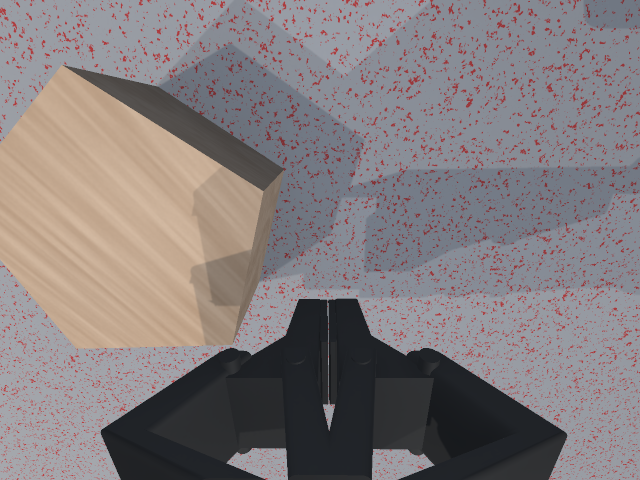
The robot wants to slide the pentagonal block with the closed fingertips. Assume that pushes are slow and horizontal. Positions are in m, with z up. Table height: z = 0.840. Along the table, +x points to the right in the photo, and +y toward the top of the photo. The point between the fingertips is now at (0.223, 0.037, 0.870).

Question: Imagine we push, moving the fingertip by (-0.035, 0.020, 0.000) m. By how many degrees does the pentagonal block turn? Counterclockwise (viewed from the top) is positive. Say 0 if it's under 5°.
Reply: 0

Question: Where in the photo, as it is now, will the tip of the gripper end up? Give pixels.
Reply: (216, 274)

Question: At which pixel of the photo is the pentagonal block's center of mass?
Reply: (159, 223)

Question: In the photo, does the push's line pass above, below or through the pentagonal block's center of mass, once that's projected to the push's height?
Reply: Through it

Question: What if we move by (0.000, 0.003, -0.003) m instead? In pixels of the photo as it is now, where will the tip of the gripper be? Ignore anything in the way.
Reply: (328, 316)

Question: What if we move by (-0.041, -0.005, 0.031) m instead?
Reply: (159, 426)
